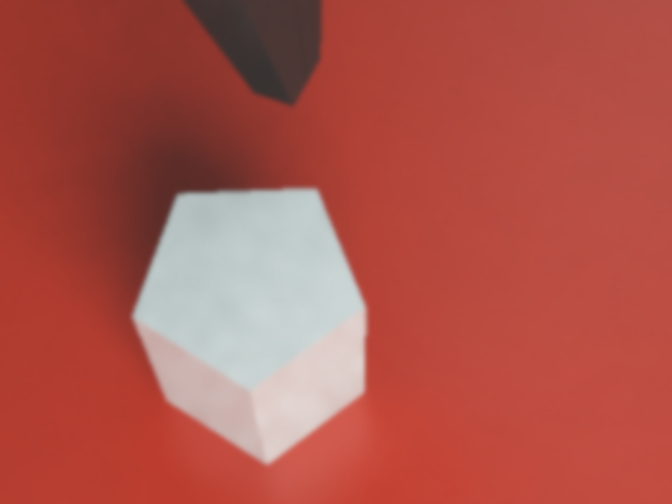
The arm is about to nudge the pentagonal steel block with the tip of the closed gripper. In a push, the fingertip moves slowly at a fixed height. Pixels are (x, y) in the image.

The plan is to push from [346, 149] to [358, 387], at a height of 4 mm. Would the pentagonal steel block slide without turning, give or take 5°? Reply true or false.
false
